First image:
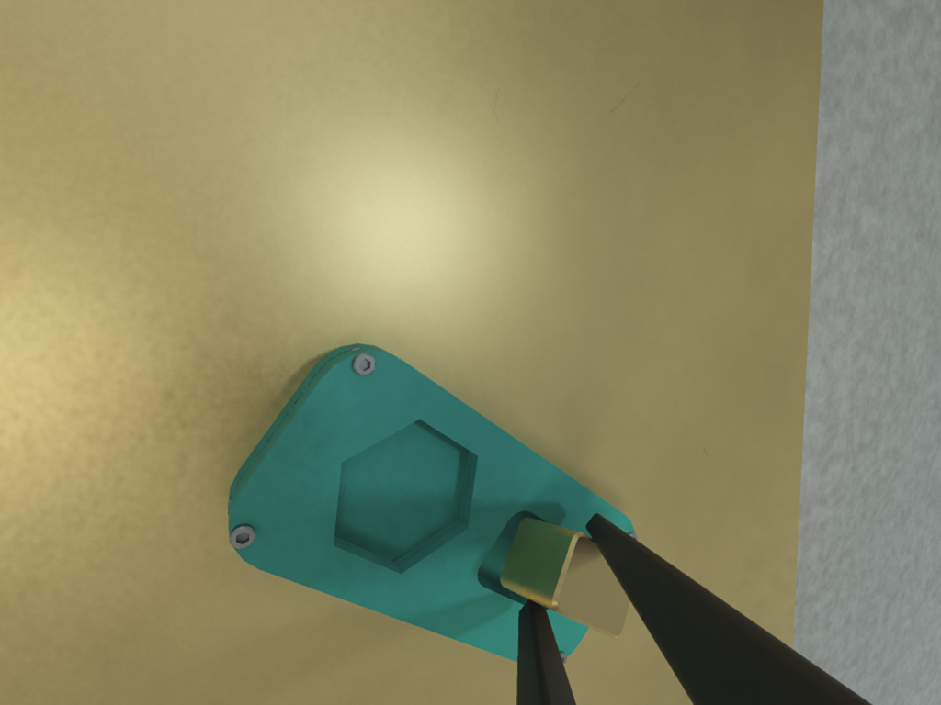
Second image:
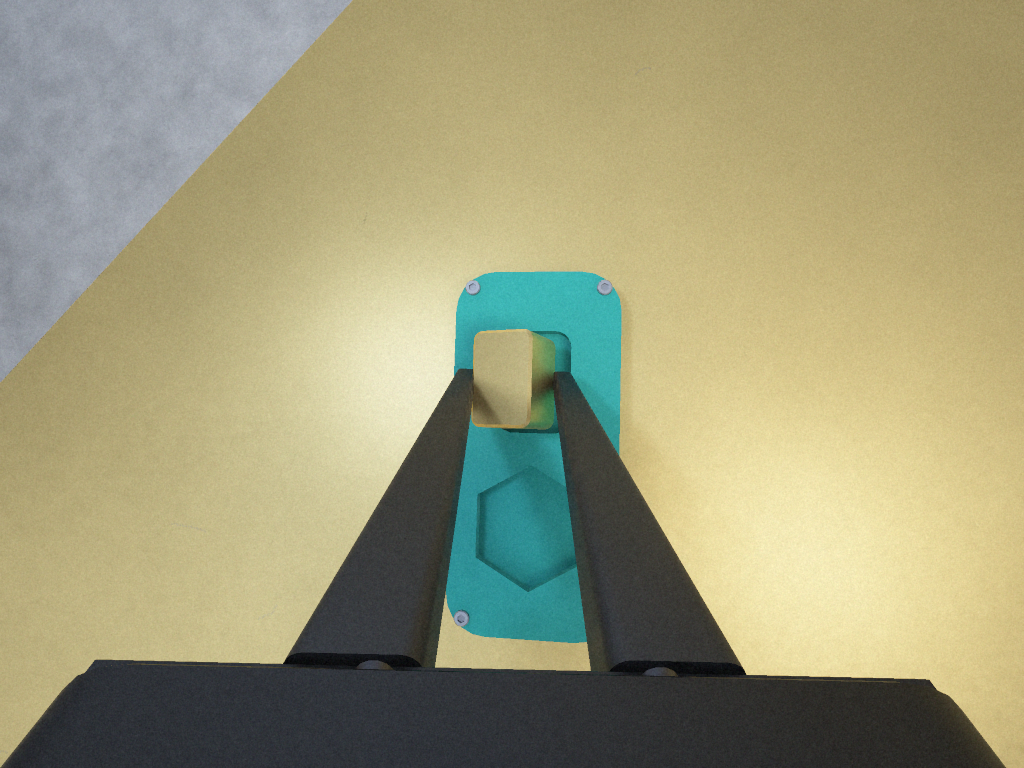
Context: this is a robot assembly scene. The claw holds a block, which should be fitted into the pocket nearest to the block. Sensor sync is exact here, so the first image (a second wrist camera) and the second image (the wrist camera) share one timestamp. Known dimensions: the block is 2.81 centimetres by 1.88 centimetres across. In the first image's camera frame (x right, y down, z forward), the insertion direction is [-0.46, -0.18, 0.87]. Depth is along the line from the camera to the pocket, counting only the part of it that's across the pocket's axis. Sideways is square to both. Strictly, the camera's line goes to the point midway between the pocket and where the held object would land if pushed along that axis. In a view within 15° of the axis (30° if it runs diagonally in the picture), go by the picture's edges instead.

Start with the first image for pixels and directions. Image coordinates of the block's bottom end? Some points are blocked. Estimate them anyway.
(542, 565)

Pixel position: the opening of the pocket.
(533, 562)

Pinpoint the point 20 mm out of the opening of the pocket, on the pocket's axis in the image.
(578, 606)

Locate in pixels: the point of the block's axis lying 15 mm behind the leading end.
(583, 580)

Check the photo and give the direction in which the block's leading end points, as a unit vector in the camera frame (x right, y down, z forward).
[-0.60, 0.07, 0.80]

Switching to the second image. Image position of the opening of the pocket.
(533, 381)

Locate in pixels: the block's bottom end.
(527, 384)

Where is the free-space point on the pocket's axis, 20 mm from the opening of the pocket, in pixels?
(527, 375)

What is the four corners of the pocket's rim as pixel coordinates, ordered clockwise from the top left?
(498, 330), (571, 331), (569, 434), (495, 432)

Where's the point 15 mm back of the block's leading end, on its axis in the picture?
(507, 379)

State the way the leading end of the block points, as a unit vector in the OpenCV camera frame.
[0.41, 0.08, 0.91]

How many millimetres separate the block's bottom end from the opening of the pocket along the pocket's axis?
4.2 mm

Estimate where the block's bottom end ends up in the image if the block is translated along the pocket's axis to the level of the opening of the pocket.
(528, 385)

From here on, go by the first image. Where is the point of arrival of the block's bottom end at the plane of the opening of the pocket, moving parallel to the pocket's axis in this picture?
(533, 556)

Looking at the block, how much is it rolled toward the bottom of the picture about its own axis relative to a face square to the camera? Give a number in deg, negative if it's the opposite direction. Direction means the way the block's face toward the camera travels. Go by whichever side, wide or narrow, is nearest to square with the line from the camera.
-5

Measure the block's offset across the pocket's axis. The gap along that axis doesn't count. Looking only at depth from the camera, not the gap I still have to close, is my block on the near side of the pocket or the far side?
It's on the near side.

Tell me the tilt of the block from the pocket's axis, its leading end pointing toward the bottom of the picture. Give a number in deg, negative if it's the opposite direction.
+17

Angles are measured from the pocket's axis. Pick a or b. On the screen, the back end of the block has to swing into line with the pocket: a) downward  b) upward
a

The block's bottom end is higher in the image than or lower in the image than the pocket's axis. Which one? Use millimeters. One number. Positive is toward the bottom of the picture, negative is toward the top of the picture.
-1.2

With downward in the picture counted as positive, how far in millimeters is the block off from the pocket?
-1.2 mm
